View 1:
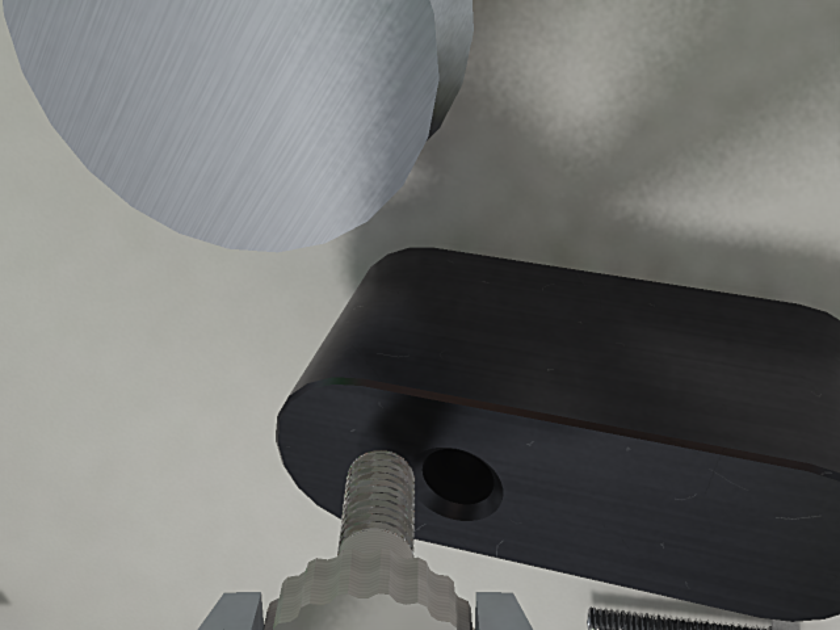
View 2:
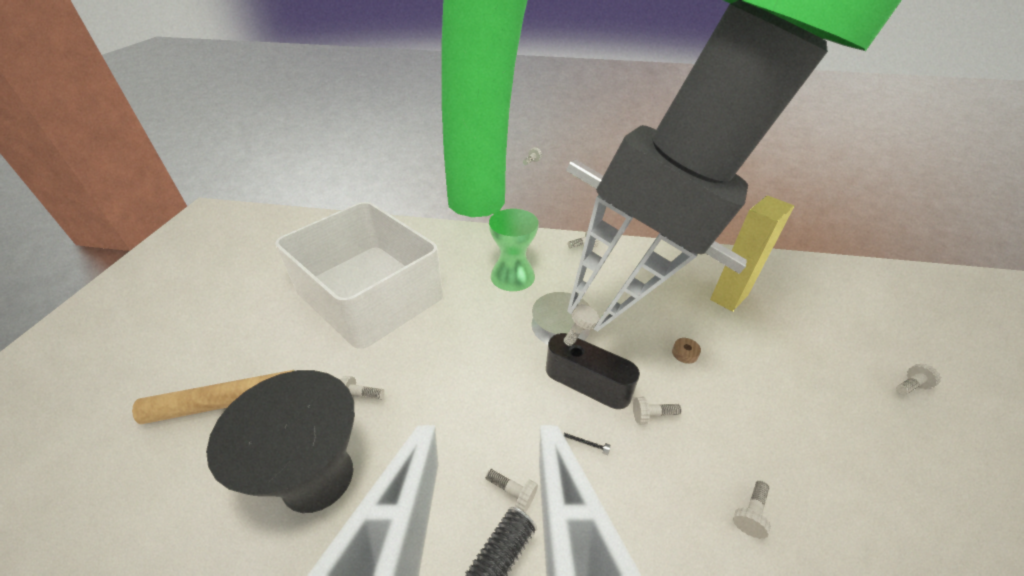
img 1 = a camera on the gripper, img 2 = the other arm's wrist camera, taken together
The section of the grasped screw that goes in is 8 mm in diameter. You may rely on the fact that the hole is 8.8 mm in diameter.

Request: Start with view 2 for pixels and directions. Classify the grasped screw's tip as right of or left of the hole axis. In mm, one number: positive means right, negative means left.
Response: -7.0

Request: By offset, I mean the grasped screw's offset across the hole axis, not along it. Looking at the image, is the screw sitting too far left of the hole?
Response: Yes

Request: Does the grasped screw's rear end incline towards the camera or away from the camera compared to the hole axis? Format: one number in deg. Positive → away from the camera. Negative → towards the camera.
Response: 6

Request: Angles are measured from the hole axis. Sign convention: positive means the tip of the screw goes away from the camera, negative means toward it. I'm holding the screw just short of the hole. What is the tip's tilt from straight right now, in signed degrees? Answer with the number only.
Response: -6

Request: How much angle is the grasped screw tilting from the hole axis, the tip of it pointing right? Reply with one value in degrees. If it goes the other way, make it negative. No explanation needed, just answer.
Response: -19

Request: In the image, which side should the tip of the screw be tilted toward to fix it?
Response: Right

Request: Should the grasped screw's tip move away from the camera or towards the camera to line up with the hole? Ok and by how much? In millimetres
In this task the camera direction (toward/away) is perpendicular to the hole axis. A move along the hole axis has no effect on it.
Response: 4.5 mm towards

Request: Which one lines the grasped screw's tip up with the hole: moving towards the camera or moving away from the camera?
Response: towards
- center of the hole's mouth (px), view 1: (454, 485)
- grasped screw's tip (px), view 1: (380, 478)
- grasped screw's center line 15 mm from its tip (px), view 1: (375, 560)
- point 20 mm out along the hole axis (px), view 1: (405, 621)
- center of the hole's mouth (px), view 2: (576, 350)
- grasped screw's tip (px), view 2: (568, 341)
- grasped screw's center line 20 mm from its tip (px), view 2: (580, 324)
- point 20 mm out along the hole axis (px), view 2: (579, 332)
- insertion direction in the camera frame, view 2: [-0.01, 0.73, 0.68]
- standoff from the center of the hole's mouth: 3.3 mm
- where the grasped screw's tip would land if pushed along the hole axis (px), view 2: (568, 344)
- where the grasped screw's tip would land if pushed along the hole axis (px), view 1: (389, 459)
